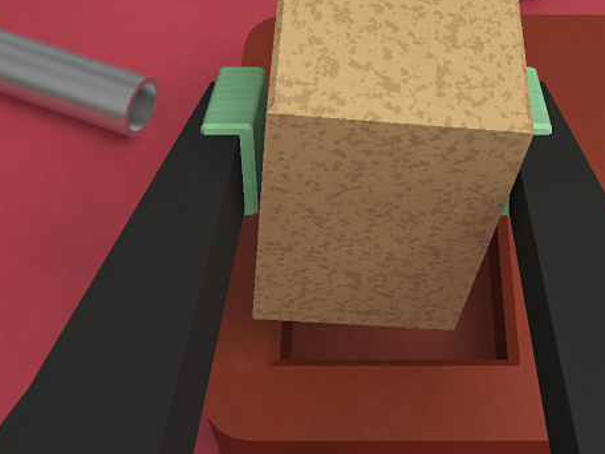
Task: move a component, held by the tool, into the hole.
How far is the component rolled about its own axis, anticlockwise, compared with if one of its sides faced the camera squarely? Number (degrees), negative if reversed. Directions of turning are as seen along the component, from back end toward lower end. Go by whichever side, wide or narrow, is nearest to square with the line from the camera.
9.3
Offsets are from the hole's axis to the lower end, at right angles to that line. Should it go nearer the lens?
No
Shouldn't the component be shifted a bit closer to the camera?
No
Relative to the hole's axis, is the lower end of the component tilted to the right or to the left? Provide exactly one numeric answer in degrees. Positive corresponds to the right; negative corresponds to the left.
-7.4
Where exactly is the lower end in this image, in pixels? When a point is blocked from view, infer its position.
(355, 236)
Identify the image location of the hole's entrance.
(393, 250)
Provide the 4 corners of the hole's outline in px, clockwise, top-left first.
(293, 160), (493, 160), (508, 355), (278, 355)
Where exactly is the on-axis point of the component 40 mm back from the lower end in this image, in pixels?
(390, 70)
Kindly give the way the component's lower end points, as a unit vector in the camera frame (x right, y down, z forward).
[-0.13, 0.67, 0.73]
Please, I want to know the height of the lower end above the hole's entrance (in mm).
12.3 mm
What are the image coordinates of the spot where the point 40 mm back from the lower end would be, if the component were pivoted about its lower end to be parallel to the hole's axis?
(347, 69)
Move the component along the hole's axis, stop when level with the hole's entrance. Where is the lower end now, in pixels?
(357, 275)
